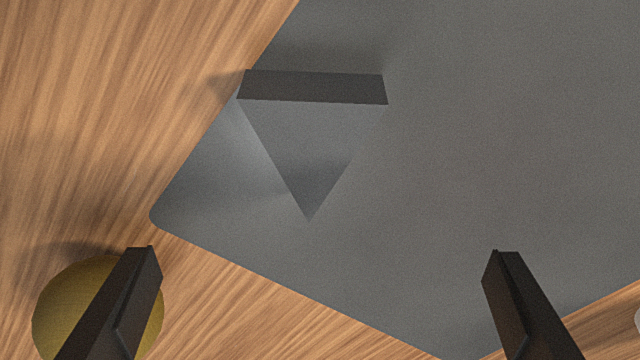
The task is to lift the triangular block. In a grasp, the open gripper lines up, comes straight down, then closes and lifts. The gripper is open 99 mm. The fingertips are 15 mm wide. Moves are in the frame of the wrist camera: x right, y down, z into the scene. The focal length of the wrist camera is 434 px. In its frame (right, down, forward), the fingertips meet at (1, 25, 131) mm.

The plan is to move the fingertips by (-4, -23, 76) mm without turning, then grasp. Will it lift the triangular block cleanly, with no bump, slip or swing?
Yes
